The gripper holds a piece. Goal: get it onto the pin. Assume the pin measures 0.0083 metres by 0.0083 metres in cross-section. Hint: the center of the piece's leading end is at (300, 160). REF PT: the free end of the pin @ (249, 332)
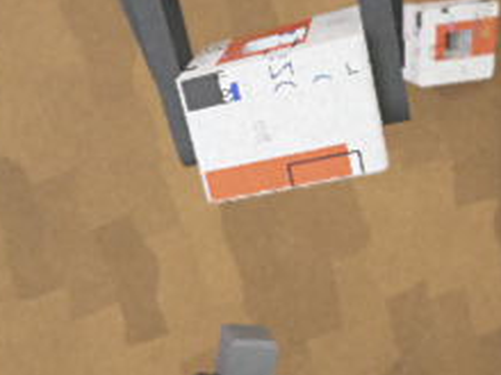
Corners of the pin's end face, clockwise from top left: (227, 323), (263, 325), (272, 341), (235, 339)
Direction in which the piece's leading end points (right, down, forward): [0.31, 0.90, 0.31]
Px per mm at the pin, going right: 5.8
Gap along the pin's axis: 31.3 mm
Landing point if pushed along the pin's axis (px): (271, 333)
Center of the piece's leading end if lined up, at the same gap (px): (276, 159)
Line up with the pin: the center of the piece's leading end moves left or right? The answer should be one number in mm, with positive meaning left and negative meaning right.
3.6
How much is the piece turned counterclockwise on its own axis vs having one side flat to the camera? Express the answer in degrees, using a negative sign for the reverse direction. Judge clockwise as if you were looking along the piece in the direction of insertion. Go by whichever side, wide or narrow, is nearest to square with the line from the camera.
-7
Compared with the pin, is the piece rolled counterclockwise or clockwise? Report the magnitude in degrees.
Clockwise, 20 deg
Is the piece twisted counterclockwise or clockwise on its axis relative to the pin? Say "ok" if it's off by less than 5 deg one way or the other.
Clockwise
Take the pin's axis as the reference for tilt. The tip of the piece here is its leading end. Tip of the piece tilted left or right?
Right
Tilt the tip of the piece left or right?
Left
